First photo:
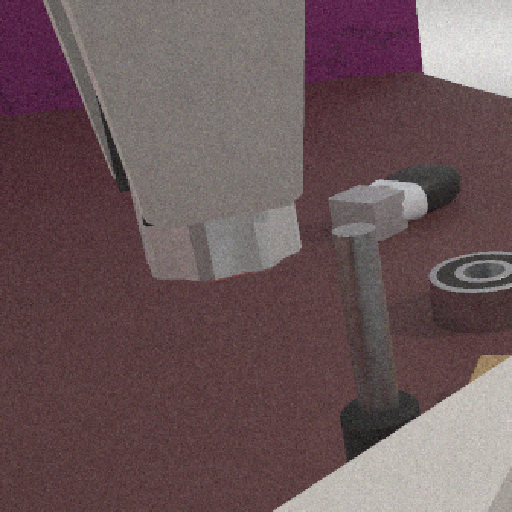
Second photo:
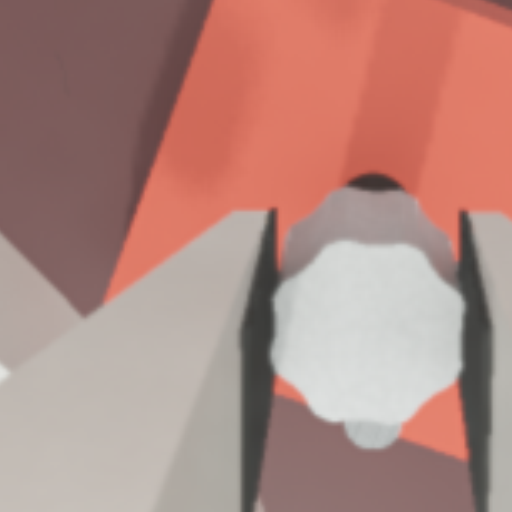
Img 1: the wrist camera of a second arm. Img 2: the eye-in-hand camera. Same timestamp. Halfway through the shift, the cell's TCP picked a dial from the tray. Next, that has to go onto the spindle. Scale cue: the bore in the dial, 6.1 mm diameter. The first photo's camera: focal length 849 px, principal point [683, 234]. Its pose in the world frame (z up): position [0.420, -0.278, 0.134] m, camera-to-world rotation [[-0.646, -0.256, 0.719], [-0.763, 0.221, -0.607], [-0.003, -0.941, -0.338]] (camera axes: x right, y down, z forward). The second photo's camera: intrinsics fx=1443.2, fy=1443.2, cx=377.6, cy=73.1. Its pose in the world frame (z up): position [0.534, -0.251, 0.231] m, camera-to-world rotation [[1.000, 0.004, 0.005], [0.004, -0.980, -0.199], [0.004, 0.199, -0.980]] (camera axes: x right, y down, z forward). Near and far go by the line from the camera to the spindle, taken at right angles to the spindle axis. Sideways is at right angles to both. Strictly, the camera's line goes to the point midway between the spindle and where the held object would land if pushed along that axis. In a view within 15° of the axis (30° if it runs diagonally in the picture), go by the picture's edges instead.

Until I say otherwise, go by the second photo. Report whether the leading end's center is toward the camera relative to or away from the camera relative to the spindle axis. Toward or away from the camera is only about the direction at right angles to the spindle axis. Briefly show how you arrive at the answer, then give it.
The second photo: leading end at [367, 269], spindle at [373, 422]
The first photo: leading end at [226, 257], spindle at [354, 229]
Let g be the gap along the axis, d the offset away from the second photo's camera, and s the offset to the right in the second photo
s ≈ -0.7 mm
In the second photo it looks -14.7 mm out along the axis: 0.42 g + 0.91 d = -14.7
In the first photo it looks -1.5 mm out along the axis: 0.95 g + 0.09 d + 0.29 s = -1.5
Solving: g = 0.2 mm, d = -16.2 mm
Answer: toward
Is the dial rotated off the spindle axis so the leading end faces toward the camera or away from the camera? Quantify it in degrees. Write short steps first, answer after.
Leading end at [367, 269]
10 mm back along its center line: [367, 305]
If it were straight, that would be at [366, 305]
The difference has a component of 0.1 px away from the camera
At about 10.36 px/mm, that's 0.1 / 10.36 = 0.0 mm
Its rear end leans asin(0.0 / 10) = 0° that way
Answer: 0°
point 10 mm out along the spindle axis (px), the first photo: [344, 159]
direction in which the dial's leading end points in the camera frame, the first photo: [0.01, 0.94, 0.33]
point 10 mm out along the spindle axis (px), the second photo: [373, 469]
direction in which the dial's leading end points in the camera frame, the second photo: [-0.01, -0.20, 0.98]
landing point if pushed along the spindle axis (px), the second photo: [367, 268]
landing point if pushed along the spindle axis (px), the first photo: [227, 258]
